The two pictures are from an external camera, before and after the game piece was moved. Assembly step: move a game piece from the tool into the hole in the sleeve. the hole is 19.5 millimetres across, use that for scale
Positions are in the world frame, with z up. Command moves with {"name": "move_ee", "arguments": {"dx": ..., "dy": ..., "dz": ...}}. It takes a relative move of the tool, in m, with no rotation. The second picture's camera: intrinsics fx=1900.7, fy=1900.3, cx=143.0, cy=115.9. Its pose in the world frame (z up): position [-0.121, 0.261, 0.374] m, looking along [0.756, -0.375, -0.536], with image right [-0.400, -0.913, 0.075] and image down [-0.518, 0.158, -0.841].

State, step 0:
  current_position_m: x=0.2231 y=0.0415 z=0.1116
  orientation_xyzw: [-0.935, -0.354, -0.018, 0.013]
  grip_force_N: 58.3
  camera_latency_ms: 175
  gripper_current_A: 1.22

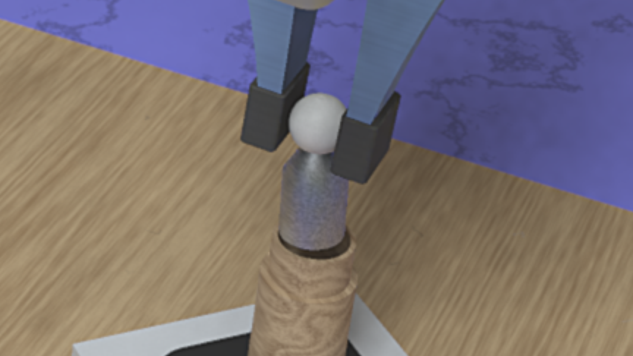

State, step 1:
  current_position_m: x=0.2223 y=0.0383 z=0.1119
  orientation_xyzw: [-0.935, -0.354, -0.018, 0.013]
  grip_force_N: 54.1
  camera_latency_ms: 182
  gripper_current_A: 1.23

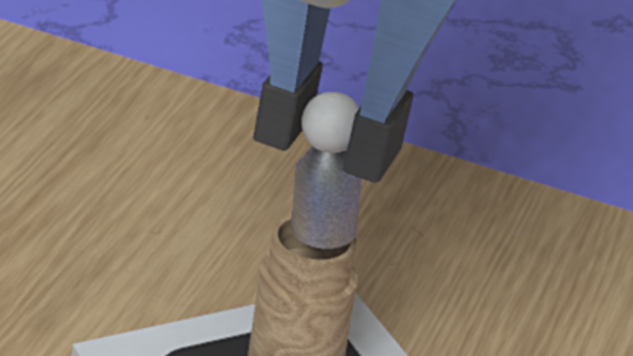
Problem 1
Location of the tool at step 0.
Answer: x=0.2231 y=0.0415 z=0.1116
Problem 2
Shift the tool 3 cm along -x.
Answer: {"name": "move_ee", "arguments": {"dx": -0.0300, "dy": 0.0000, "dz": 0.0000}}
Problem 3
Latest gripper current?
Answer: 1.23 A
